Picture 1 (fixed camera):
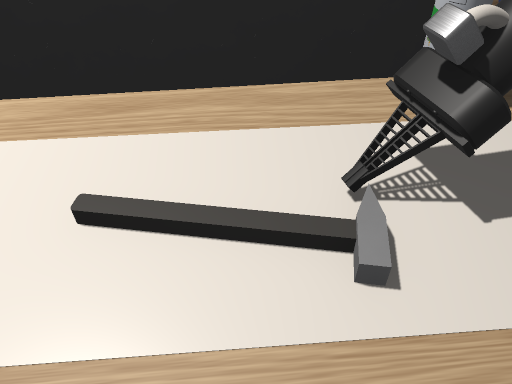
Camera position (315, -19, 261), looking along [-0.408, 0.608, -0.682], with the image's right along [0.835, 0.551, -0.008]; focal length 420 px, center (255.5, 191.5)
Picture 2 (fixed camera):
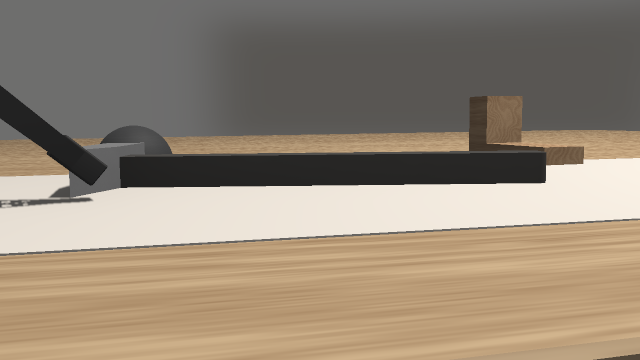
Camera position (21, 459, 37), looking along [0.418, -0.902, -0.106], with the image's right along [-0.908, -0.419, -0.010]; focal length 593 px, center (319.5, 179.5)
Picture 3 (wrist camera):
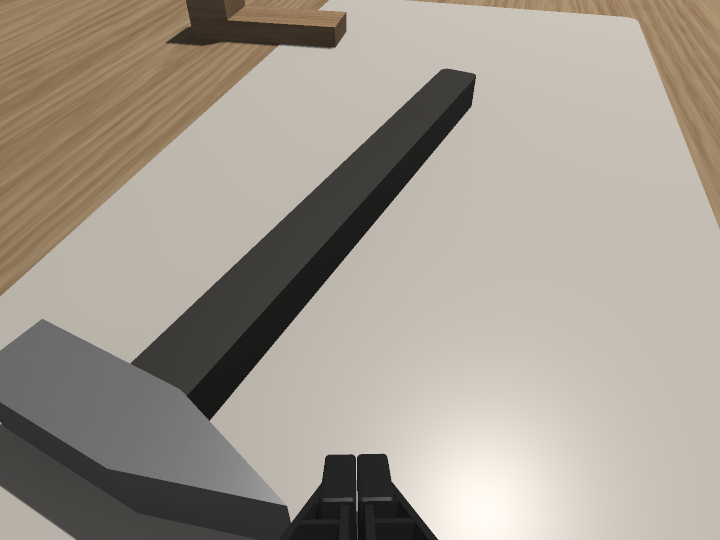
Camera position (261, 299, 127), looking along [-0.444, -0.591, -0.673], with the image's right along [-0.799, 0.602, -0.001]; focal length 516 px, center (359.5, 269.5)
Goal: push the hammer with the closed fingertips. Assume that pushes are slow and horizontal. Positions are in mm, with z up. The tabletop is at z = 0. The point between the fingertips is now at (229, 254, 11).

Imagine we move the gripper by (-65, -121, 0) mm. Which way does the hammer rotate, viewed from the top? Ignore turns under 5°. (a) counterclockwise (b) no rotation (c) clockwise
a

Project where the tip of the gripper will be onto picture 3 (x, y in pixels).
(309, 167)

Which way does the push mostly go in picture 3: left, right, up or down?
up

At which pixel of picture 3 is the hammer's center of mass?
(171, 373)

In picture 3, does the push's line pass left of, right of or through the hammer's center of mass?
Right of it
